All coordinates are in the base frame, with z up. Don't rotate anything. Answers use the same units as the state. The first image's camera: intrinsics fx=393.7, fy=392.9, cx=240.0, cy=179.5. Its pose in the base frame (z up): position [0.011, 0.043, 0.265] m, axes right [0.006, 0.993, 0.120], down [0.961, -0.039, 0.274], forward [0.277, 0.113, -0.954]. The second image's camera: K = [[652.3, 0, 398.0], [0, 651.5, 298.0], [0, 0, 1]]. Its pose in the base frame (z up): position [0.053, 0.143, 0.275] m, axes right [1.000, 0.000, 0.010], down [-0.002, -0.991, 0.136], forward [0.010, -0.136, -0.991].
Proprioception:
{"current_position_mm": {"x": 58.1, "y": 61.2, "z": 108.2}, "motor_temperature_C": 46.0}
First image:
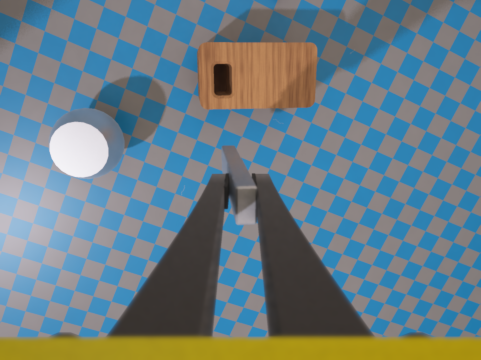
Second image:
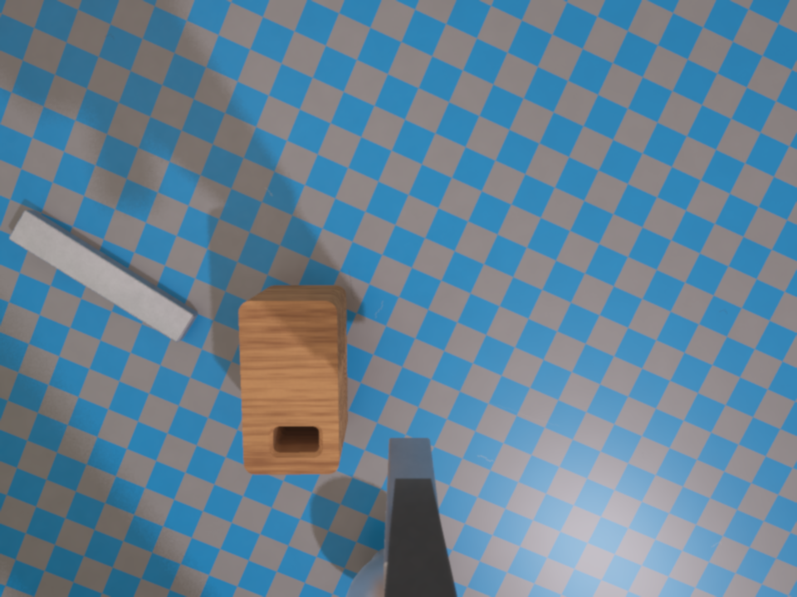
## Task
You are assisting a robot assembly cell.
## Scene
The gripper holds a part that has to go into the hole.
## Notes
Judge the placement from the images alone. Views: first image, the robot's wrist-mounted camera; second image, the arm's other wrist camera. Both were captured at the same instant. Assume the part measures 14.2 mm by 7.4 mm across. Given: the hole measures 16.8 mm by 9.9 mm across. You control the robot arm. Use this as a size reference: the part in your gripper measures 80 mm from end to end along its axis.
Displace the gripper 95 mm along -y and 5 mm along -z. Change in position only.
{"x": 0.0, "y": -95.0, "z": -5.0}

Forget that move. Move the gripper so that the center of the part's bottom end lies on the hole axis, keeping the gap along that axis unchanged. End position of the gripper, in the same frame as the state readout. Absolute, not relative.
{"x": 17.2, "y": 59.9, "z": 108.2}
